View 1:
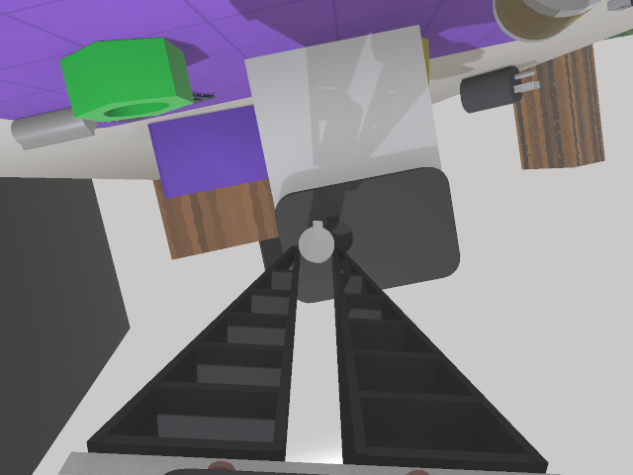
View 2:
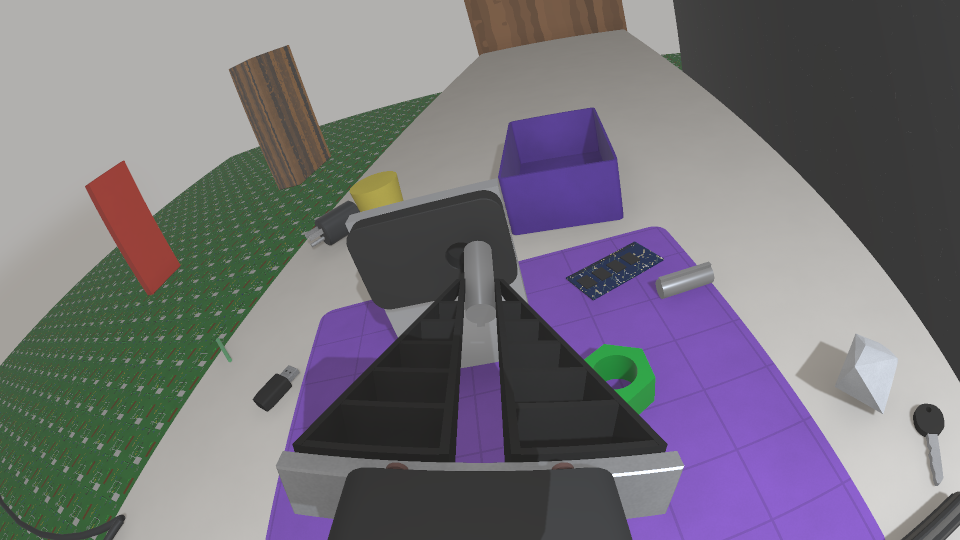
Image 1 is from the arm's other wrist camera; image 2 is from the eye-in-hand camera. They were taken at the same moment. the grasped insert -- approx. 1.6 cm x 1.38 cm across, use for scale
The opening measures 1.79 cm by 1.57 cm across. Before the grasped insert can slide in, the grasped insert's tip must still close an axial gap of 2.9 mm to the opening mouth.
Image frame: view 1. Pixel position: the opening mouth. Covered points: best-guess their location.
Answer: (336, 237)

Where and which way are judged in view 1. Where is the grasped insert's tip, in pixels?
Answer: (318, 248)

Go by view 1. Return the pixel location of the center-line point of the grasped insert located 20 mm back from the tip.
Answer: (317, 246)

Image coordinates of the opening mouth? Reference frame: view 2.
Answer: (461, 256)

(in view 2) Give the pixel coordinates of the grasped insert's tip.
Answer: (477, 251)

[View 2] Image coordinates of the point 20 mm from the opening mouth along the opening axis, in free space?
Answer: (459, 279)

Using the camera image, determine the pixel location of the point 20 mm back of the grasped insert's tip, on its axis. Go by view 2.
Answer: (479, 280)

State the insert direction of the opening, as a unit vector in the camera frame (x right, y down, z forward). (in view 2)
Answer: [0.00, -0.56, 0.83]

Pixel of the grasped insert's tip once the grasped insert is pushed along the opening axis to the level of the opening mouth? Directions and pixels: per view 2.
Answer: (477, 248)

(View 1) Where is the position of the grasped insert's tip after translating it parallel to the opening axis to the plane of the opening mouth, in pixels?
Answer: (317, 247)

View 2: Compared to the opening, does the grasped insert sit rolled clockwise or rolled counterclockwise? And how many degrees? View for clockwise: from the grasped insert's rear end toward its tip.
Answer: 14° clockwise

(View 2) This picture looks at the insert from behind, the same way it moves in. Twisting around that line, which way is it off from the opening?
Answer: Clockwise.

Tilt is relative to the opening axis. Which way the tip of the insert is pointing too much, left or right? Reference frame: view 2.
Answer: It points too much to the left.

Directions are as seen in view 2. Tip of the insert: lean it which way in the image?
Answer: Right

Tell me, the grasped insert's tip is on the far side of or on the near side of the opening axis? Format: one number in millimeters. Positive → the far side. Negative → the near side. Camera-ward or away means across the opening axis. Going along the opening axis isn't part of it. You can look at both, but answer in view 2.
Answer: -5.3

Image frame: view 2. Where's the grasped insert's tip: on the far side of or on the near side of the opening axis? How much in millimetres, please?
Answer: 5.3 mm to the near side

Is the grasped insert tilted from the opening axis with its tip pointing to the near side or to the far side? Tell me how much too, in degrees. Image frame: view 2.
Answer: 11° to the near side

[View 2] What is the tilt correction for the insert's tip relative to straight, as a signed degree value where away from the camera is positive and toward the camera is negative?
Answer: +11°

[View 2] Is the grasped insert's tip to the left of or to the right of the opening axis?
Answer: right

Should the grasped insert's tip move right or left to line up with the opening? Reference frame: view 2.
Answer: left

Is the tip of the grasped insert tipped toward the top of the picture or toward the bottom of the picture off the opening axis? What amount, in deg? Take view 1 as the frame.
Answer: 12° down

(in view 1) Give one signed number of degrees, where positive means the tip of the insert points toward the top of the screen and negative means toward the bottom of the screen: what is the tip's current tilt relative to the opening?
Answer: -12
